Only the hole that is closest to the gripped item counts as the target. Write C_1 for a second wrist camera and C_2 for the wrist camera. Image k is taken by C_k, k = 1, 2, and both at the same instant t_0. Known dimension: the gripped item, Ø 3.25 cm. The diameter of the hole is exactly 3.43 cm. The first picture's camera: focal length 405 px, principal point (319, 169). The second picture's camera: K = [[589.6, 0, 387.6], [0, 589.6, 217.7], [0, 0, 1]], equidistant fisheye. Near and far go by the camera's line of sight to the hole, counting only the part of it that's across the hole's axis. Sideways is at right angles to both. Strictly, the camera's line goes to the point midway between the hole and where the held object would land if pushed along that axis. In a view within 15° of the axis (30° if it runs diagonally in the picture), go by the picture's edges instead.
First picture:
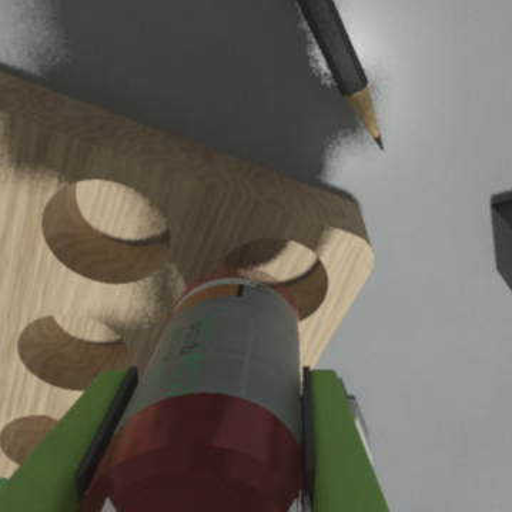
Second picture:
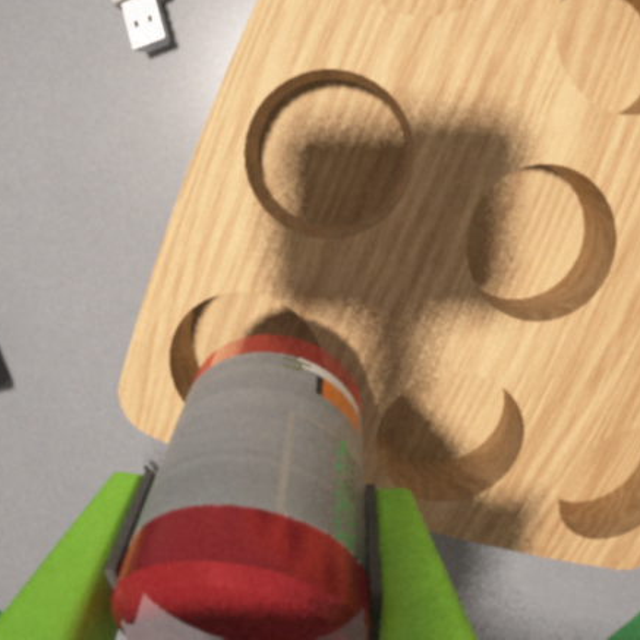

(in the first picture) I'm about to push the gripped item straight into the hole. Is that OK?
Not yet. Swing the gripped item's back end 10 degrees away from the camera, pivoting on its leading end. Shift the gripped item 8.5 mm right. Then slide it straight in.
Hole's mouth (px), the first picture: (272, 285)
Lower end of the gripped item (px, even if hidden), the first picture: (238, 317)
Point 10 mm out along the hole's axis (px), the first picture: (270, 309)
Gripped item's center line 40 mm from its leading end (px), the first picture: (209, 453)
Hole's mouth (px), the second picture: (245, 368)
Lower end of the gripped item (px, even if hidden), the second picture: (276, 402)
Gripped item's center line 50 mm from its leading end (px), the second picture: (240, 621)
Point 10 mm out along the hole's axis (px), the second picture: (237, 387)
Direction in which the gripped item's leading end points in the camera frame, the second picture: [-0.06, -0.31, 0.95]
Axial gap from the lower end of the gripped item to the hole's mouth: 14.0 mm
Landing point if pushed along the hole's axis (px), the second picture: (283, 374)
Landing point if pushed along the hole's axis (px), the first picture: (244, 282)

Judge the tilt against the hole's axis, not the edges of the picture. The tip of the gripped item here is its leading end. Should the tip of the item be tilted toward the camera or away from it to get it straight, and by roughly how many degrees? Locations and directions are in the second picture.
Away from the camera, 10°

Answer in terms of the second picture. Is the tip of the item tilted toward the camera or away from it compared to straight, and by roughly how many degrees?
Toward the camera, 10°
